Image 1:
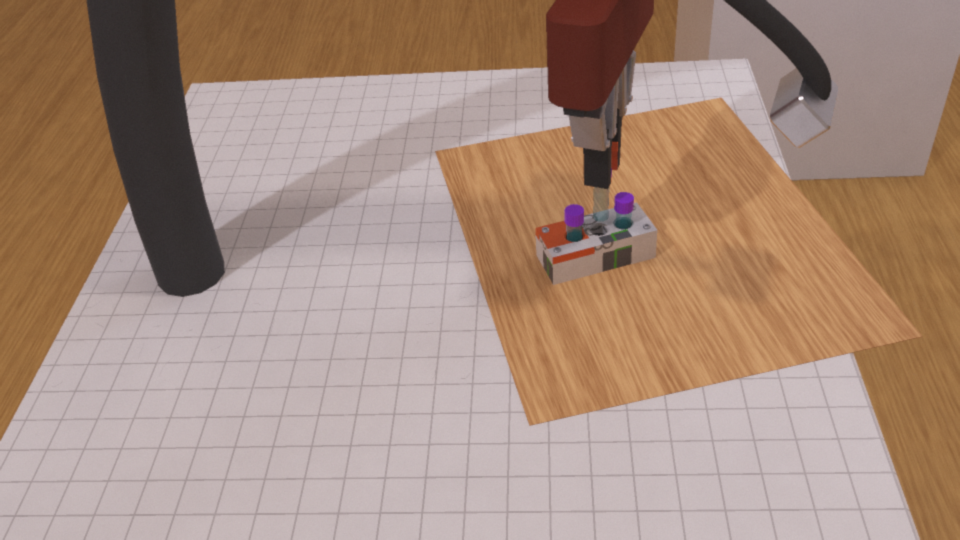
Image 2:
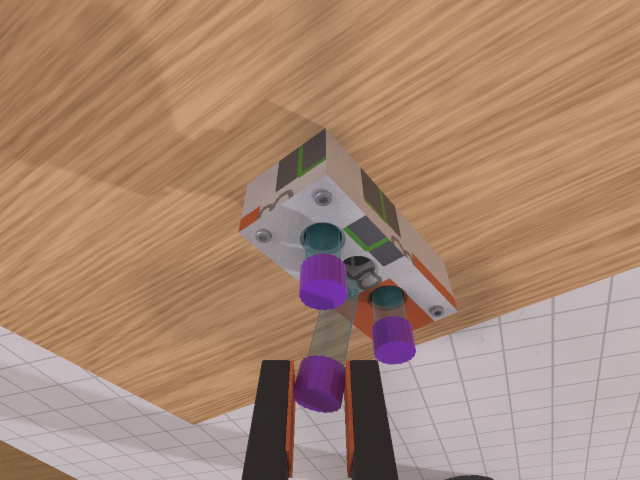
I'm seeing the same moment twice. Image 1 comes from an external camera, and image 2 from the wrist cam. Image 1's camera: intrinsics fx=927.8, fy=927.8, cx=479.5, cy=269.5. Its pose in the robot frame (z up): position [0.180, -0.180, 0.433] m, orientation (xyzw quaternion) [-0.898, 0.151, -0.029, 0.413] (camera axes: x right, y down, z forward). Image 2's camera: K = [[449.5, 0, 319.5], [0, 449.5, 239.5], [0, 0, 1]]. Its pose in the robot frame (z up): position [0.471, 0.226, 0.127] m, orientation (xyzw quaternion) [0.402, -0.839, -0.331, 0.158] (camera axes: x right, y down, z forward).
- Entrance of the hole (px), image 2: [357, 270]
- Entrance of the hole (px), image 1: [599, 229]
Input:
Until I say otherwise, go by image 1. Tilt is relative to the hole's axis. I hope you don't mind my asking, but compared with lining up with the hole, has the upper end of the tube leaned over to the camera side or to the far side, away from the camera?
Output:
Far side
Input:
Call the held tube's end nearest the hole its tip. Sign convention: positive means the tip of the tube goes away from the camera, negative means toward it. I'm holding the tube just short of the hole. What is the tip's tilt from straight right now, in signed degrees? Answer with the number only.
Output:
-13
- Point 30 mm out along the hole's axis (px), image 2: [363, 349]
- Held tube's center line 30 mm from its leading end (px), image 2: [323, 368]
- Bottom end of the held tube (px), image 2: [343, 284]
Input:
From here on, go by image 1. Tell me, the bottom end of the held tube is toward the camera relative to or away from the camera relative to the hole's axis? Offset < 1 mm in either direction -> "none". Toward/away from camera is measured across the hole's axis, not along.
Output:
Away
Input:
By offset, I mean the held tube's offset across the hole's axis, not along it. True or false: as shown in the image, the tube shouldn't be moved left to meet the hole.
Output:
False
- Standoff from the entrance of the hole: 6 mm
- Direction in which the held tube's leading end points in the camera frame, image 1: [0.03, 0.88, 0.48]
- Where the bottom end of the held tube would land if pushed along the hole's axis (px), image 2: [342, 271]
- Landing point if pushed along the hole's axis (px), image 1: [600, 225]
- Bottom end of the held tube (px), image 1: [600, 218]
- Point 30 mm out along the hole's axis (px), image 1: [599, 194]
